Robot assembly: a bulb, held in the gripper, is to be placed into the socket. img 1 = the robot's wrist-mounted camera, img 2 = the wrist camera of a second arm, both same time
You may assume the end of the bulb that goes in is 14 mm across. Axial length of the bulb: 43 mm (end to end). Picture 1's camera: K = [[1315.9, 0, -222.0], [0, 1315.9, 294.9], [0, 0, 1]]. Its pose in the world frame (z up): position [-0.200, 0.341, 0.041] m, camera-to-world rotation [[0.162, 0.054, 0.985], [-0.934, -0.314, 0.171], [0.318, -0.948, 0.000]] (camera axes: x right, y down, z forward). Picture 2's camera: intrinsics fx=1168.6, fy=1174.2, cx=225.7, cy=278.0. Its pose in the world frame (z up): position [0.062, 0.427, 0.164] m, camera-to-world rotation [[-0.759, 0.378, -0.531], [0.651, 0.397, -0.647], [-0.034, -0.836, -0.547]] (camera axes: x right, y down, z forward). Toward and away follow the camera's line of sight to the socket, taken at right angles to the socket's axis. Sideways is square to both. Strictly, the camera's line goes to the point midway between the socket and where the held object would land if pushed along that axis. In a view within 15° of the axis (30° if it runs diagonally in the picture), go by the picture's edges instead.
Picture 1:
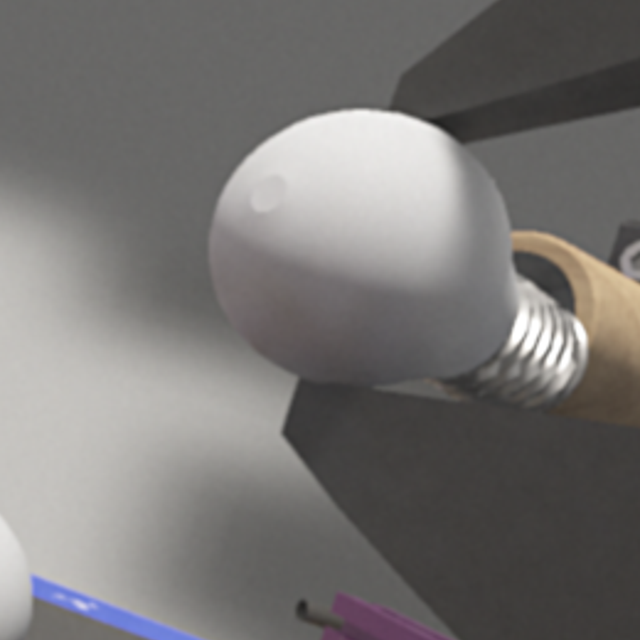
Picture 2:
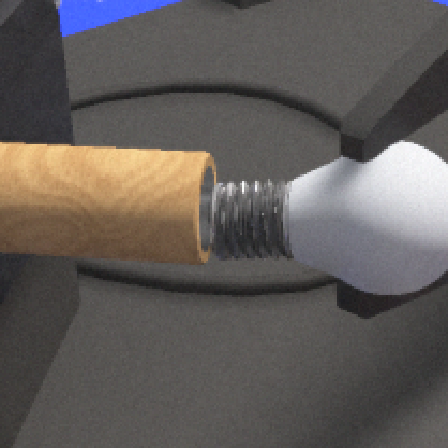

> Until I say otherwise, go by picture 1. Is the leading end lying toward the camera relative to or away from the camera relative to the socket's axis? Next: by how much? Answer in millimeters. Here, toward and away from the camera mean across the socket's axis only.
toward, 5.1 mm

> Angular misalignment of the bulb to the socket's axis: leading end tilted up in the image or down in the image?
down

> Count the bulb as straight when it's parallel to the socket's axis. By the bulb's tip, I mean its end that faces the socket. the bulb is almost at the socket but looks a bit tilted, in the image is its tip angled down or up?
its tip is angled down.

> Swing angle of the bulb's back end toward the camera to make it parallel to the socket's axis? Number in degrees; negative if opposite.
3

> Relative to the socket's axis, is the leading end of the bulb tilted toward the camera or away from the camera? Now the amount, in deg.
toward, 3 deg

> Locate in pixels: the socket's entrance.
[504, 315]

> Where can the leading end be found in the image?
[522, 362]

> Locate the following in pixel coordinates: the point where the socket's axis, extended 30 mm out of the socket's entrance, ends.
[336, 232]

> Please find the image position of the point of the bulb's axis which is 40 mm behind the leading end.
[290, 207]

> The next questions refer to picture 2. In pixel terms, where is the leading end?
[217, 221]

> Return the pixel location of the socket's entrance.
[207, 209]

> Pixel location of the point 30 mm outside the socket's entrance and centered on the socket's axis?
[383, 218]

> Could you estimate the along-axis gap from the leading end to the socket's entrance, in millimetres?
0.8 mm

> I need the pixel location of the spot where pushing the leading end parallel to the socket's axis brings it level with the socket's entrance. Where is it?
[212, 221]

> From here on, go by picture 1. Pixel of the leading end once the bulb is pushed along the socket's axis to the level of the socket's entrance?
[526, 364]
